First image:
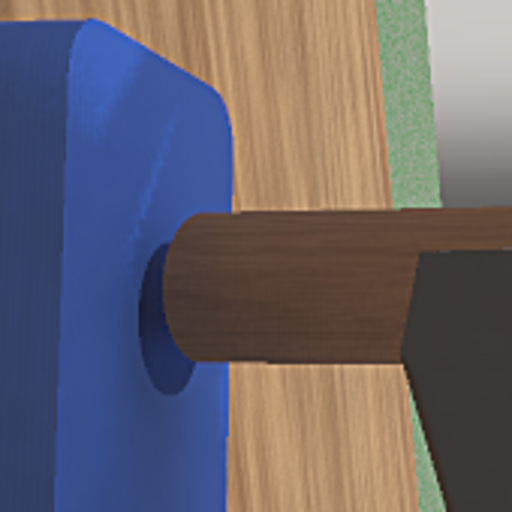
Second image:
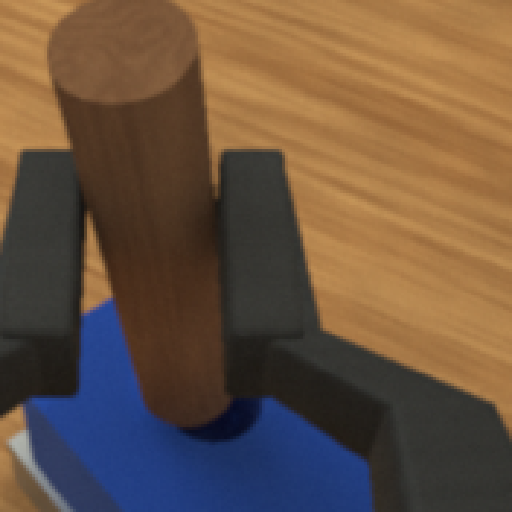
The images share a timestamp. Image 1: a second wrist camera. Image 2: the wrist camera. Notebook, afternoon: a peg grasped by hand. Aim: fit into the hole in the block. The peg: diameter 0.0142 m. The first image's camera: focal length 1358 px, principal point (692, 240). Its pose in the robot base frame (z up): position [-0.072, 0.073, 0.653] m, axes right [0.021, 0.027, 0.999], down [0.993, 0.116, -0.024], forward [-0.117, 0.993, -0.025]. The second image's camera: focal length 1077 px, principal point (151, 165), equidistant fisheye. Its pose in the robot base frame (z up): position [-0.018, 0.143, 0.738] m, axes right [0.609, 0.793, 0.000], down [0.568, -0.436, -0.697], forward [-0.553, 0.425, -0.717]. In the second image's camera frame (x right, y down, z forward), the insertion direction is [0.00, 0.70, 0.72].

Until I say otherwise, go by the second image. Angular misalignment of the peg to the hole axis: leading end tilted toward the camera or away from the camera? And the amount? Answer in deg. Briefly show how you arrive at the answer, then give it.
If it were straight, the peg would be seen about 33° from end-on
It's seen about 26° from end-on
Its back end leans 33 - 26 = 7° toward the camera, so its leading end points away from the camera
So: away, 7°
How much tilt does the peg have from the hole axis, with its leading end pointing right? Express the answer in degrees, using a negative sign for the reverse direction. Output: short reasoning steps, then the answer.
Leading end at (187, 382)
50 mm back along its center line: (148, 182)
If it were straight, that would be at (198, 137)
The difference has a component of 46.0 px left
At about 9.07 px/mm, that's 46.0 / 9.07 = 5.1 mm
Its back end leans asin(5.1 / 50) = 6° that way, so its leading end points right
So: +6
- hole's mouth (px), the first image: (171, 318)
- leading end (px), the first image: (205, 287)
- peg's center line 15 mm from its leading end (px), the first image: (354, 286)
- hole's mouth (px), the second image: (213, 399)
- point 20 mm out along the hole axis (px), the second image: (220, 321)
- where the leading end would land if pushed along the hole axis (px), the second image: (186, 398)
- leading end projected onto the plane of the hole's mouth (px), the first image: (159, 288)
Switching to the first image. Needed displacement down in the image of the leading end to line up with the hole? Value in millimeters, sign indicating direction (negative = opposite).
+2.9
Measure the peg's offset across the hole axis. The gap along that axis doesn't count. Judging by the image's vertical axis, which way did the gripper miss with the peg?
Up
